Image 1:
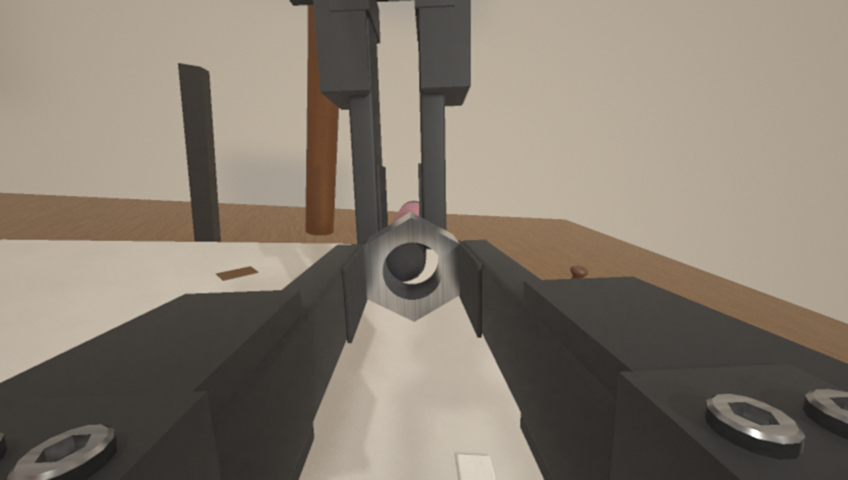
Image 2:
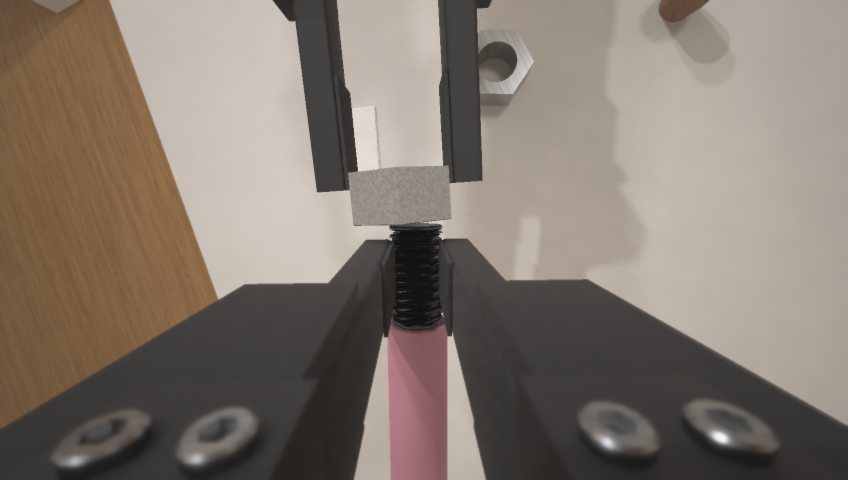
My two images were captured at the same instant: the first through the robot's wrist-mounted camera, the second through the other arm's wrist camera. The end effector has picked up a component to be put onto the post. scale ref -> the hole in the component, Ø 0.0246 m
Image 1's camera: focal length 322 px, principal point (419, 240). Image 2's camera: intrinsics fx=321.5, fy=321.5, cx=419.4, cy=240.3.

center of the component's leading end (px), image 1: (412, 258)
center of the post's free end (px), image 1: (401, 260)
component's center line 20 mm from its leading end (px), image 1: (412, 271)
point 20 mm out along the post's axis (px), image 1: (397, 273)
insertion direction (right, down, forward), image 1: [0.03, -0.23, 0.97]
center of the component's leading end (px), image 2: (403, 220)
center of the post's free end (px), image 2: (415, 224)
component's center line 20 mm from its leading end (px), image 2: (399, 172)
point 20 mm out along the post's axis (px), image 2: (415, 177)
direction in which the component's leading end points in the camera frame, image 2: [0.07, 0.99, 0.14]
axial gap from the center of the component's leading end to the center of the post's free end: 2.1 mm
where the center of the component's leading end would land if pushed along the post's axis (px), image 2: (403, 225)
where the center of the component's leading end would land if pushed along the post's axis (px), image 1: (412, 257)

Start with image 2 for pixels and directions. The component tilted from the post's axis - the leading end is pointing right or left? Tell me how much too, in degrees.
right, 3°

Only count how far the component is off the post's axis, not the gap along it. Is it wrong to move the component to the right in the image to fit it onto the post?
No

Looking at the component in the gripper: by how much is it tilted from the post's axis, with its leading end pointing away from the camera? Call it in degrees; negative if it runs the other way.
1

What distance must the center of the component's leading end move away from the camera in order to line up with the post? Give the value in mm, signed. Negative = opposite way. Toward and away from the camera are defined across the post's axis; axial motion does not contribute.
1.1

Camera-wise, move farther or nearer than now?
Farther

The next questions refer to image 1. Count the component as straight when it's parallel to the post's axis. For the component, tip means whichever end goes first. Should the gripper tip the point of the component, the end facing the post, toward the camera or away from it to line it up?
Toward the camera

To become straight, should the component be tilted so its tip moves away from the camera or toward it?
It should be tilted so its tip moves toward the camera.
